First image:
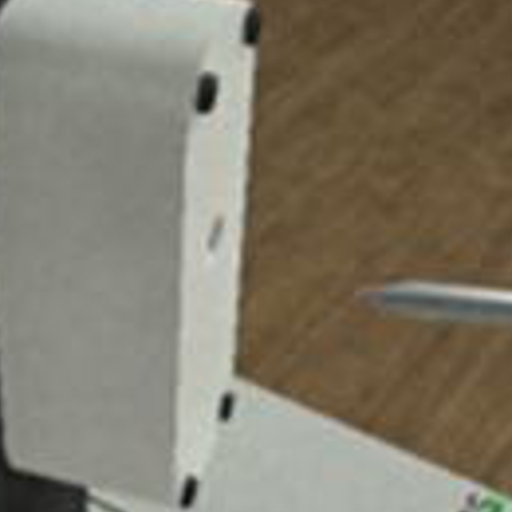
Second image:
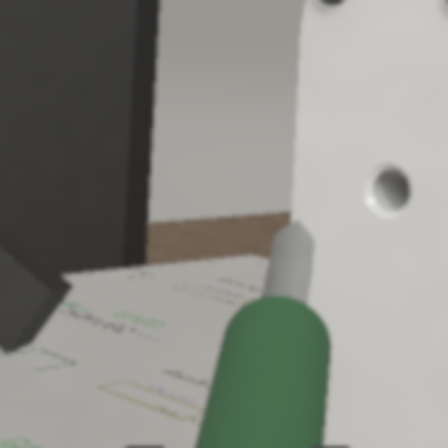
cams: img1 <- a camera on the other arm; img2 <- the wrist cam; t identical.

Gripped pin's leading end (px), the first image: [358, 292]
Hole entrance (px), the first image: [215, 241]
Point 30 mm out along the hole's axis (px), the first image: [425, 283]
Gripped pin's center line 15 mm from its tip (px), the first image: [453, 301]
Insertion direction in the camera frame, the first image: [-0.95, -0.20, 0.22]
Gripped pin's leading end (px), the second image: [297, 222]
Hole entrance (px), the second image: [388, 191]
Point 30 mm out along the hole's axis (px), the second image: [272, 210]
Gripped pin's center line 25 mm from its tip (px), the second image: [283, 305]
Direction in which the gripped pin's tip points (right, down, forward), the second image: [0.03, -0.18, 0.98]
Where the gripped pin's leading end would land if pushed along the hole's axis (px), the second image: [377, 208]
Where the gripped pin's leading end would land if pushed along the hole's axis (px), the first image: [211, 261]
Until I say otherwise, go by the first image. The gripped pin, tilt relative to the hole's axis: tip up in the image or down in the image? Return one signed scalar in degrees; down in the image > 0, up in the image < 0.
+5
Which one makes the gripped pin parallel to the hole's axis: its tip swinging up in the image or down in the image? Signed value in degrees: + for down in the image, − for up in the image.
-5
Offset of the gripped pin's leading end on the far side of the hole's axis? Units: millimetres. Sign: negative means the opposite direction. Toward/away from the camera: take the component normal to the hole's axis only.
0
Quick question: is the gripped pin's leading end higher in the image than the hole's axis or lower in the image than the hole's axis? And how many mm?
3 mm lower
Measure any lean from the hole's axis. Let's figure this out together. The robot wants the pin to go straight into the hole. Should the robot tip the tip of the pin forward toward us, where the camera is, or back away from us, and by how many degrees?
Back away from us, 31 degrees.
